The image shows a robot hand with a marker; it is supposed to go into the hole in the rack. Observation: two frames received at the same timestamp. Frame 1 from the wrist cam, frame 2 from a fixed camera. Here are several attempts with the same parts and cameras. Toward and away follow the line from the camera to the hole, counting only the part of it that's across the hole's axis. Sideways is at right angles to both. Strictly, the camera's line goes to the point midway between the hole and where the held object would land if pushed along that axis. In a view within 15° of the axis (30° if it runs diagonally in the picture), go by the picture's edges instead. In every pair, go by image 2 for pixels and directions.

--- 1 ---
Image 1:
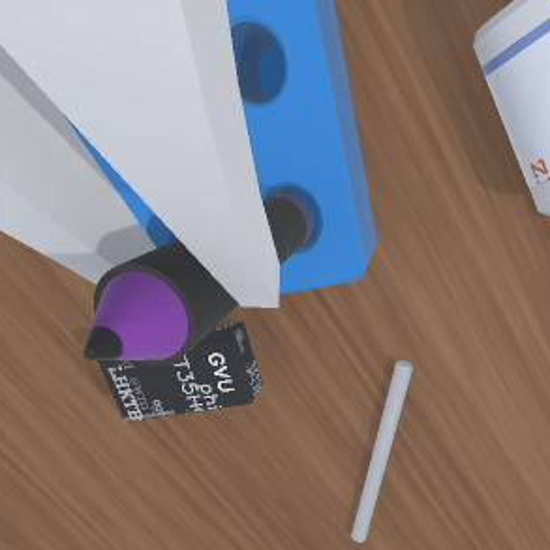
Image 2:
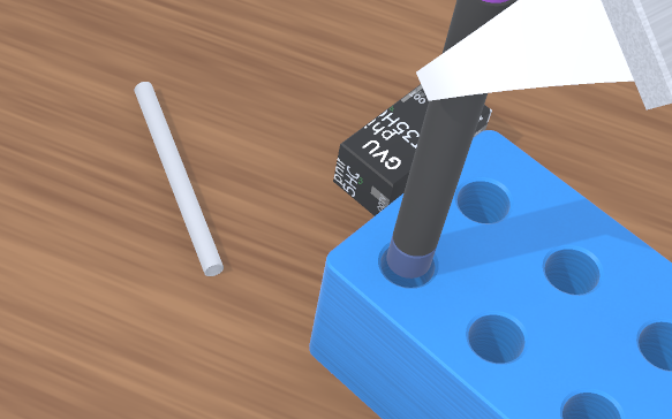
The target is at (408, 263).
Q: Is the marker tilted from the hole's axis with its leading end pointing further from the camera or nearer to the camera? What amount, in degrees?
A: 0°
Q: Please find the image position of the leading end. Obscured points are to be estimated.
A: (408, 261)
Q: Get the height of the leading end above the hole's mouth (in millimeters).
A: 0

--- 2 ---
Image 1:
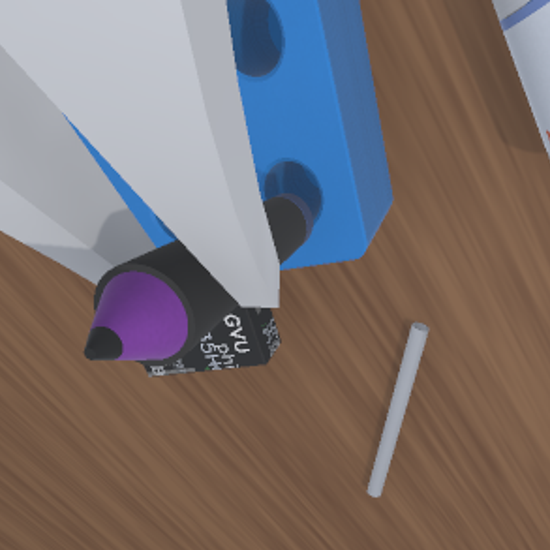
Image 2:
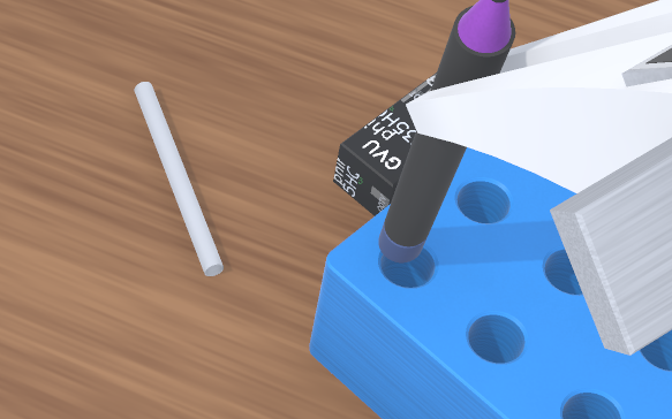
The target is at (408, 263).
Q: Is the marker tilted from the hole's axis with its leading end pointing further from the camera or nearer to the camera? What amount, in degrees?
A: 10° further
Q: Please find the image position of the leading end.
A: (400, 244)
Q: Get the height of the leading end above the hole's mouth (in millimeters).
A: 3

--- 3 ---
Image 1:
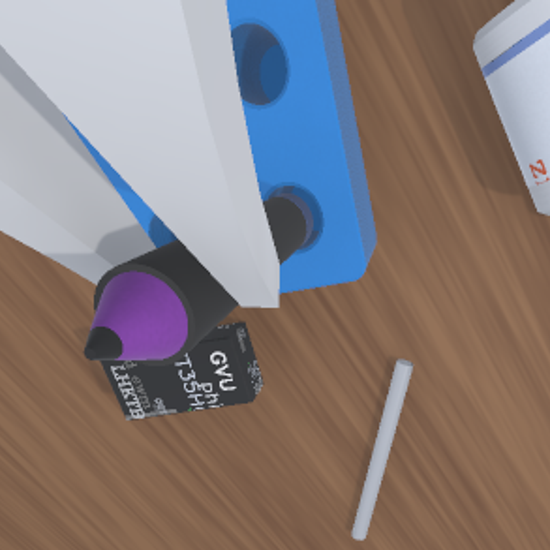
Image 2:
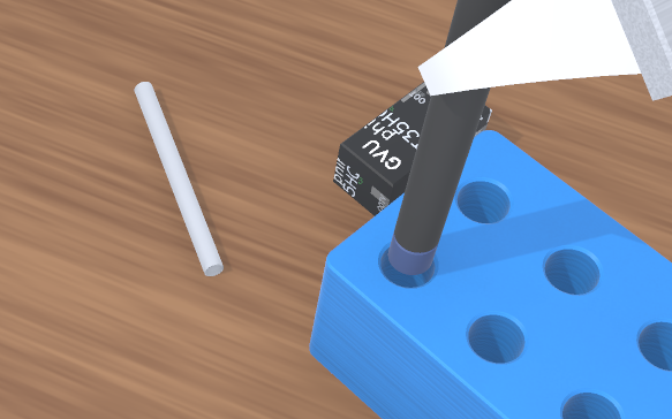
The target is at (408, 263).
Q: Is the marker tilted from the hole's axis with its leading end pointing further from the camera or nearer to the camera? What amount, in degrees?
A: 0°
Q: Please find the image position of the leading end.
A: (409, 258)
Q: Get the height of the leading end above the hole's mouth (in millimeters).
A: 2

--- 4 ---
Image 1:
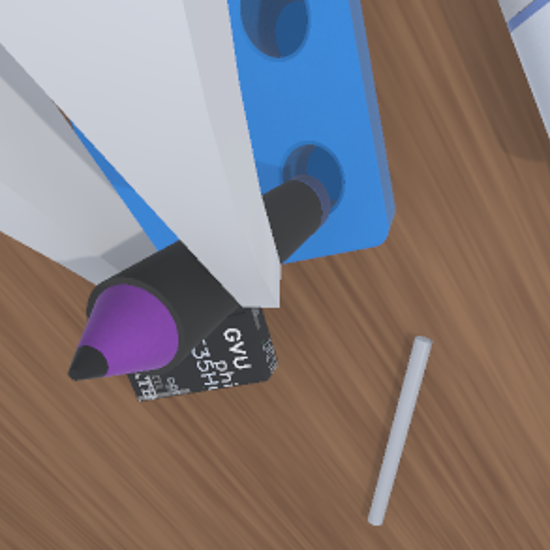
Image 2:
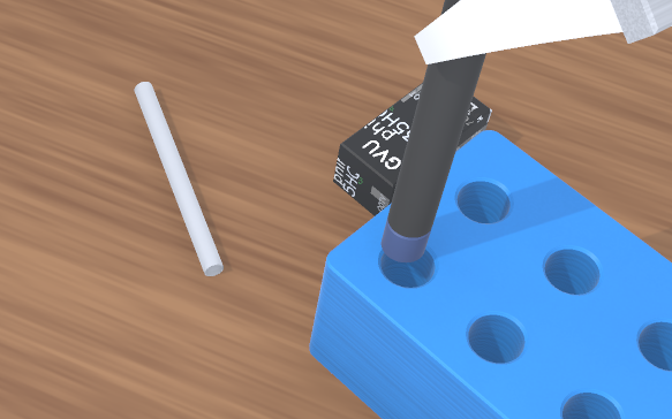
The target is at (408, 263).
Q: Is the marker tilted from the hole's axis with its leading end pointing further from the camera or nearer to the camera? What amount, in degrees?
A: 5° nearer
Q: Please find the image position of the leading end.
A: (402, 247)
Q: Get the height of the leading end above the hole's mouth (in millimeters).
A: 1

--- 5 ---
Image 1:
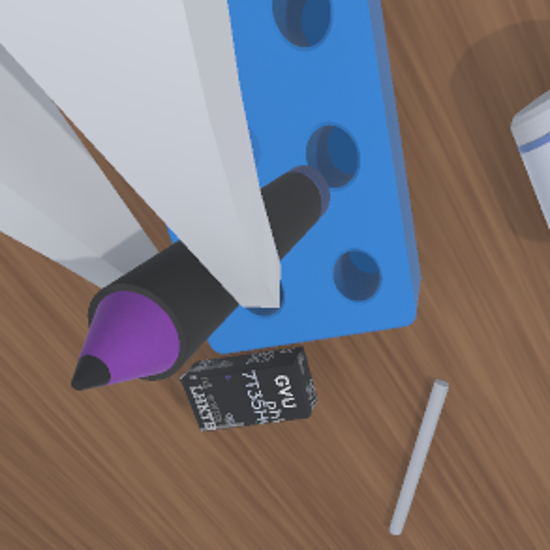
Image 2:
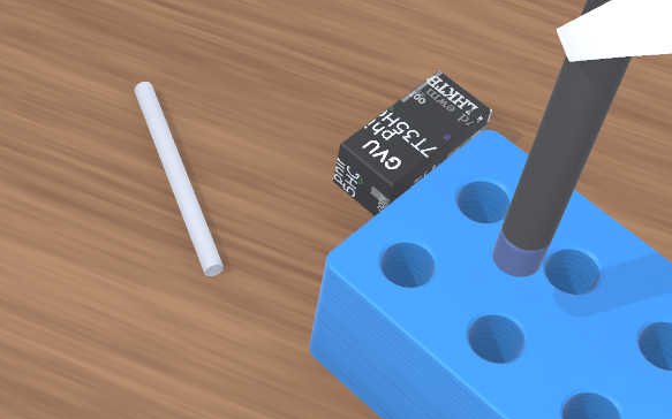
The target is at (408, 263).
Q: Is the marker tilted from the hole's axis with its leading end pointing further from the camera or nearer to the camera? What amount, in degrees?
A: 3° nearer
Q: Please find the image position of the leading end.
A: (516, 259)
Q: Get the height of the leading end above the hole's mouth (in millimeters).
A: 29
